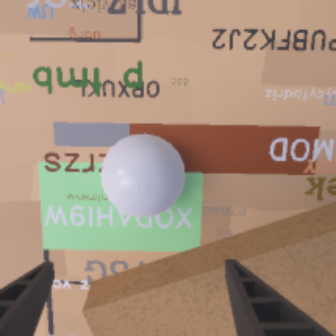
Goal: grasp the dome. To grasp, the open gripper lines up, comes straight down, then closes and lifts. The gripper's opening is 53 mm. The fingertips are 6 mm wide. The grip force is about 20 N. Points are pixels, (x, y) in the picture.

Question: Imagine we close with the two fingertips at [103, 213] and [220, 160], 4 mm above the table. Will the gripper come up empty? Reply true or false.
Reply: false
